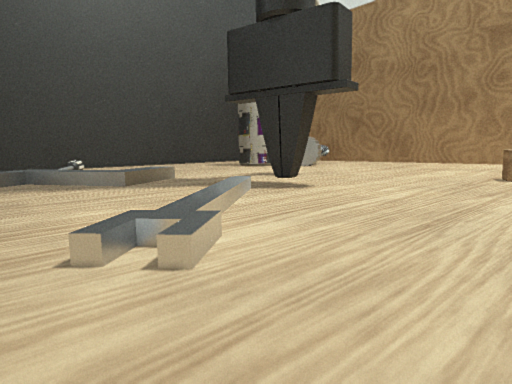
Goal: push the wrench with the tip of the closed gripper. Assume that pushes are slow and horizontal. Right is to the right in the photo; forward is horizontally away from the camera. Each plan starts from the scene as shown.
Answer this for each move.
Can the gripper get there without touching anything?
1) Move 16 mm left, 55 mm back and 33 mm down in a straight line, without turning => No
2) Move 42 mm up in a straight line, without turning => Yes
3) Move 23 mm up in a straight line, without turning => Yes
